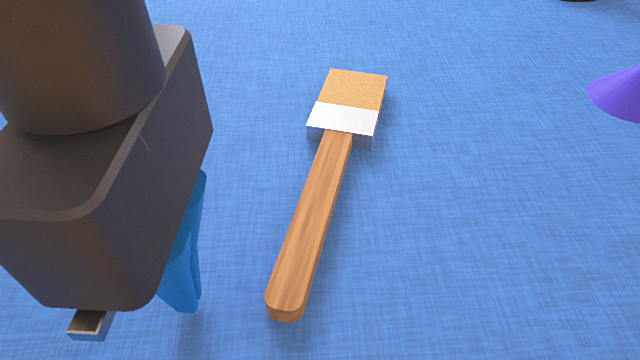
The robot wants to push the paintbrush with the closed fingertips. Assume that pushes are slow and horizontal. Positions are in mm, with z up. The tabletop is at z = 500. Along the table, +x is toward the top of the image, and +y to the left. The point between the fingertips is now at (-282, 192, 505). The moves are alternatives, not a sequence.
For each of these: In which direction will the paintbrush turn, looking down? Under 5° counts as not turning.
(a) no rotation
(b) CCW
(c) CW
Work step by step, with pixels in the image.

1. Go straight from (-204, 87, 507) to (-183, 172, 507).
Center of mass: (336, 145)
Path: (392, 176) to (253, 152)
Looking along the push, its line passes 20 mm left of the center of mass.
Pushing on the left turns it clockwise.
Answer: c

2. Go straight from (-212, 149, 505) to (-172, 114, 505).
Center of mass: (336, 145)
Path: (288, 189) to (345, 143)
Looking along the push, its line passes 2 mm right of the center of mass.
The fingertip meets that side 63° from head-on, so it slides along it, and the force ends up right of the center of mass.
That turns it counterclockwise.
Answer: b

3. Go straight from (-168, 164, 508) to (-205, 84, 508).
Center of mass: (336, 145)
Path: (268, 135) to (399, 176)
Looking along the push, its line passes 11 mm right of the center of mass.
Pushing on the right turns it counterclockwise.
Answer: b

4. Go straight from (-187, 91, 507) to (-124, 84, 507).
Center of mass: (336, 145)
Path: (383, 158) to (384, 97)
Looking along the push, its line passes 30 mm right of the center of mass.
The fingertip meets that side 83° from head-on, so it slides along it, and the force ends up near the center of mass.
Answer: a

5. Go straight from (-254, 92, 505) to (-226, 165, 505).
Center of mass: (336, 145)
Path: (394, 249) to (258, 208)
Looking along the push, its line passes 63 mm left of the center of mass.
Pushing on the left turns it clockwise.
Answer: c

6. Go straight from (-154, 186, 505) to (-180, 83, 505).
Center of mass: (336, 145)
Path: (238, 126) to (393, 152)
Looking along the push, its line passes 5 mm left of the center of mass.
Pushing on the left turns it clockwise.
Answer: c

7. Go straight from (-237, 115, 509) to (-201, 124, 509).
Center of mass: (336, 145)
Path: (347, 220) to (330, 171)
Looking along the push, its line passes 10 mm left of the center of mass.
Pushing on the left turns it clockwise.
Answer: c

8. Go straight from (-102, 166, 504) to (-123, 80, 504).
Center of mass: (336, 145)
Path: (272, 82) to (388, 99)
Looking along the push, its line passes 60 mm left of the center of mass.
Pushing on the left turns it clockwise.
Answer: c
